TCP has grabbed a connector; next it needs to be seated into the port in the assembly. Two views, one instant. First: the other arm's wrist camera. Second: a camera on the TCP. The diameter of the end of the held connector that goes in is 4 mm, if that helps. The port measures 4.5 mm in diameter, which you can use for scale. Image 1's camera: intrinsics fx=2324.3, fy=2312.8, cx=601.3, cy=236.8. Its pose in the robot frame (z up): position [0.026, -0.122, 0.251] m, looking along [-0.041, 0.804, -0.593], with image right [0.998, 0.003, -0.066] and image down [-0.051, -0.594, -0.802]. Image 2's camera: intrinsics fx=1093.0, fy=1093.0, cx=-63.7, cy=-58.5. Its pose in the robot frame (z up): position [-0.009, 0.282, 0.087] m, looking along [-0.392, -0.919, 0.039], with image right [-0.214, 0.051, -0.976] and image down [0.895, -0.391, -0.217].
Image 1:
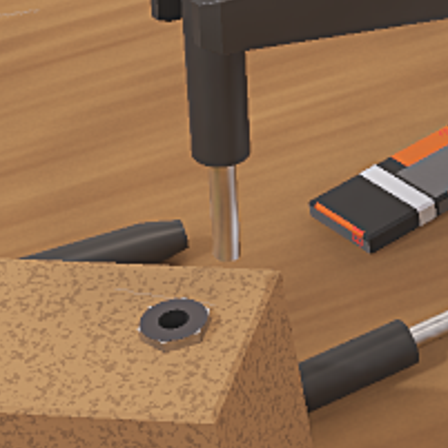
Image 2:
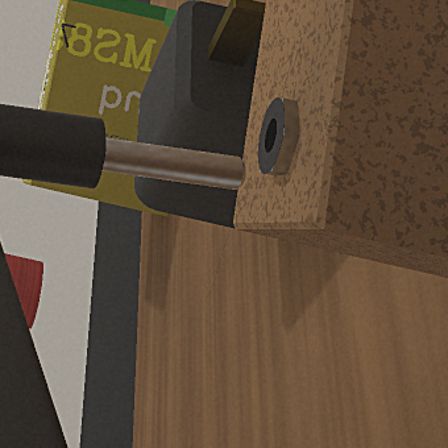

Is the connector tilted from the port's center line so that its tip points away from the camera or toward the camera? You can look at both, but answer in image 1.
Toward

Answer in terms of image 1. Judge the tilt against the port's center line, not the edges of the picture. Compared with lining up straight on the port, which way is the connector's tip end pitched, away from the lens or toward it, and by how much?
Toward the lens, 2°

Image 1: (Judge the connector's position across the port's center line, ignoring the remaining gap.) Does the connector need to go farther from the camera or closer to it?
Closer to the camera, by 5.1 mm.

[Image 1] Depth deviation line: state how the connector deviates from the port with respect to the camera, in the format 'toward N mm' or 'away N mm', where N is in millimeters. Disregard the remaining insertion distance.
away 5.1 mm

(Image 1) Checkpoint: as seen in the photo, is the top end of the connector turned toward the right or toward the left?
right

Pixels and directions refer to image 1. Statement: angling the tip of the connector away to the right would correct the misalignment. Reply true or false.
true
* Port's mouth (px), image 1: x=173, y=319
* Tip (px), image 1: x=227, y=257
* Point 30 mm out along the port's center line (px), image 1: x=135, y=151
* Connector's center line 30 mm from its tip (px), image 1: x=216, y=79
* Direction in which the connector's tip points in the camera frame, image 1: [-0.04, 0.84, 0.53]
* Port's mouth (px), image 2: x=271, y=135
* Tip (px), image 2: x=241, y=173
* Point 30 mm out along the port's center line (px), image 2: x=45, y=84
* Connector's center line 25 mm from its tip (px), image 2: x=39, y=145
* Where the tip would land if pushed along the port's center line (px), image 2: x=285, y=183
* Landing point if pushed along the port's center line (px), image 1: x=233, y=286

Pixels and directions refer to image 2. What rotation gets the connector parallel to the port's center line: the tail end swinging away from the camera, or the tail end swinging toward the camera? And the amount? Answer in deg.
Away, 6°

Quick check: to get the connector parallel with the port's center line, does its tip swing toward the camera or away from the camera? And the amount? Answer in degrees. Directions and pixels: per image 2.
Toward, 6°
